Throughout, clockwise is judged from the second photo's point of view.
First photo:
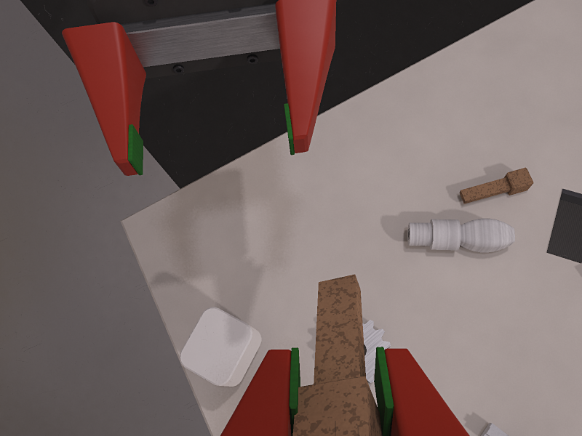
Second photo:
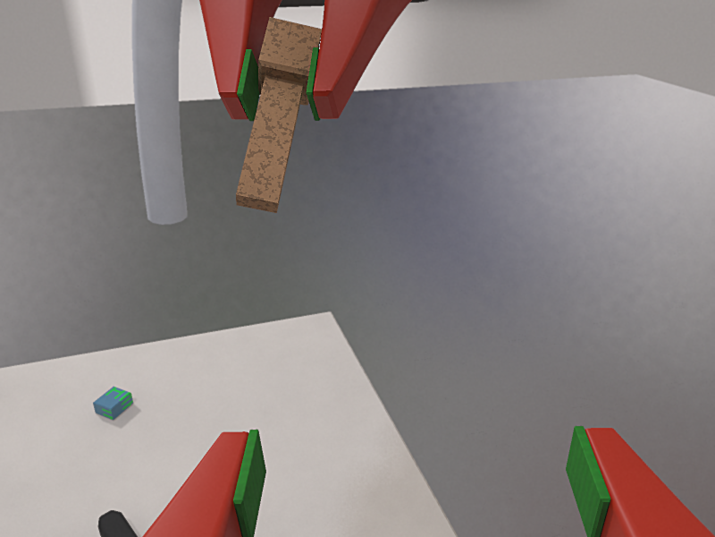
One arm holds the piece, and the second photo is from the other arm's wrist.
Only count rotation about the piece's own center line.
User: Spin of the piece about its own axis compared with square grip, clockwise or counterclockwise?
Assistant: Clockwise
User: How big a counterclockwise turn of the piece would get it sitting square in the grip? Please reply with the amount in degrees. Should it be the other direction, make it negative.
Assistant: 17
